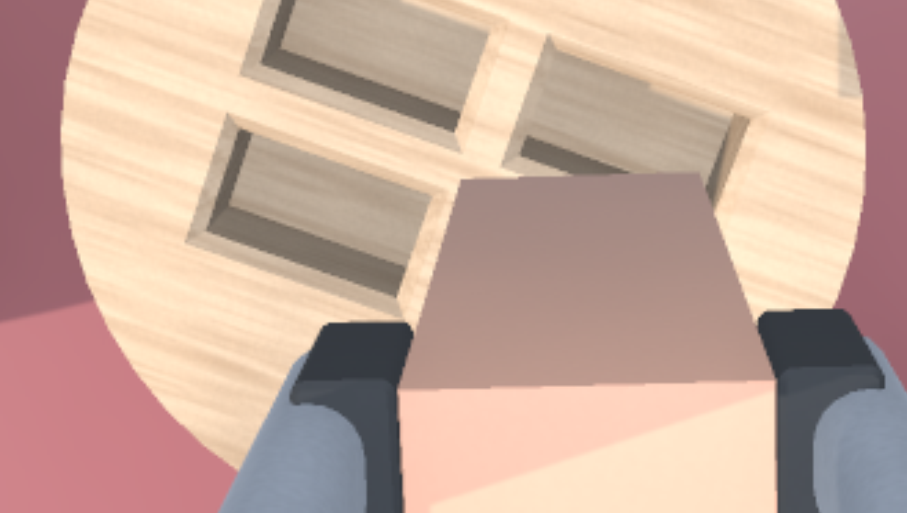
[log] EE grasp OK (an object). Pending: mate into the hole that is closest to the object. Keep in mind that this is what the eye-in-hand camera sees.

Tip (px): (581, 236)
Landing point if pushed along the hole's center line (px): (579, 165)
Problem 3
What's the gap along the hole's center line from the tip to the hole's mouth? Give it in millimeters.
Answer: Can't tell exactly from nearly end-on: roughly 24 to 48 mm. A side view would help.
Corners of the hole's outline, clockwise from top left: (557, 51), (752, 121), (711, 226), (518, 158)
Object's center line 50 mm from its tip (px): (586, 378)
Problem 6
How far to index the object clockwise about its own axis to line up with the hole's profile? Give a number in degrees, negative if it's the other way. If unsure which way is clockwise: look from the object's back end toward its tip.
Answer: 22
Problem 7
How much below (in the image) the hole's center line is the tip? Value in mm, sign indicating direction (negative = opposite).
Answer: 3.5
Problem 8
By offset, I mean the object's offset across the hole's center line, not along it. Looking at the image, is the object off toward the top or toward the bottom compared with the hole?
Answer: It's off toward the bottom of the image.
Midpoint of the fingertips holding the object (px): (586, 398)
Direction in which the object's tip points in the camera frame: [0.02, -0.20, 0.98]
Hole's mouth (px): (635, 140)
